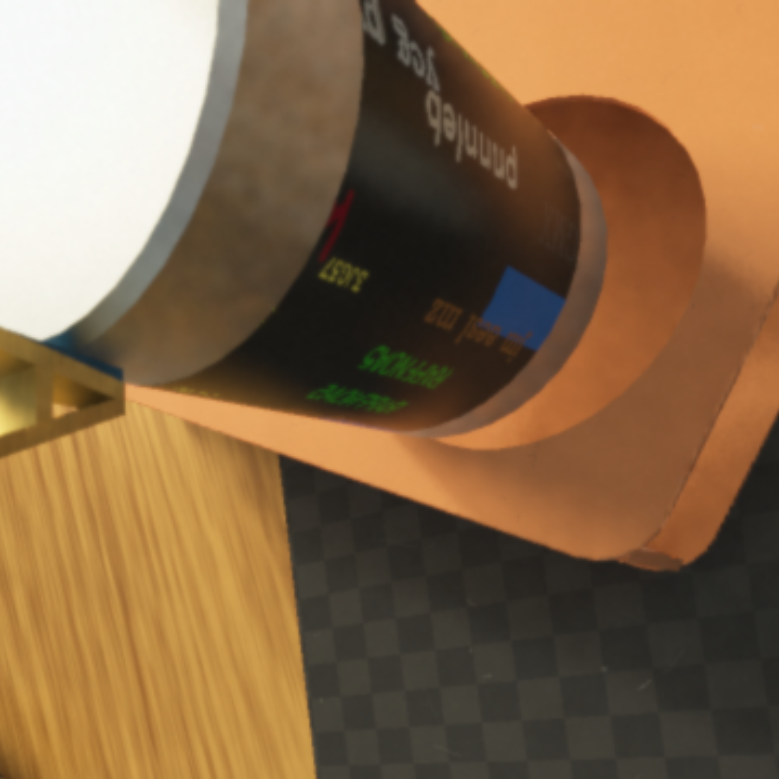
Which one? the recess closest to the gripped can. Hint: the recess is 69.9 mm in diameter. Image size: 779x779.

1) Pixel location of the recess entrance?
(509, 279)
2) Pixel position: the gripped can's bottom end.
(453, 291)
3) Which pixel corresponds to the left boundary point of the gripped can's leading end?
(336, 323)
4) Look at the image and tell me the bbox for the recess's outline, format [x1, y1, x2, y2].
[359, 96, 706, 447]
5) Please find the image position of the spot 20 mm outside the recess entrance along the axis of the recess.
(471, 248)
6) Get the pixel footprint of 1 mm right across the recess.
5.0
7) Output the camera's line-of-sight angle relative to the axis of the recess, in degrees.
28.0°
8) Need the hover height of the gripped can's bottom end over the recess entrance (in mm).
5.1 mm
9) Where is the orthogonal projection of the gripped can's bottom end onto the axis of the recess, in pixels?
(500, 272)
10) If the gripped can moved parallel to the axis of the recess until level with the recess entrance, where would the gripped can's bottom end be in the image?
(463, 298)
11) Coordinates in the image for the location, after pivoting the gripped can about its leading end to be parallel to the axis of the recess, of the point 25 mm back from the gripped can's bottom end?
(398, 254)
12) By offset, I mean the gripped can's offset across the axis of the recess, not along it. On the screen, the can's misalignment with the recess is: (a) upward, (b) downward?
(b) downward
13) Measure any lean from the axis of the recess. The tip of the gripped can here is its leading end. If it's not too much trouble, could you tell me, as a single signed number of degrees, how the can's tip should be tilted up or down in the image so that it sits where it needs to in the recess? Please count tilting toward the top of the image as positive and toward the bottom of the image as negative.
-3.8°
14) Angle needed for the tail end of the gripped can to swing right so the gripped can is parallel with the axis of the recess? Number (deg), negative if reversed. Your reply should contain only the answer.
1.2
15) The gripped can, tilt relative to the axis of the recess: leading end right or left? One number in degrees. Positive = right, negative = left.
1.2
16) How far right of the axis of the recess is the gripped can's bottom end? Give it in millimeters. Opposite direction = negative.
-9.9
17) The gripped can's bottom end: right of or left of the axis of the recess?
left
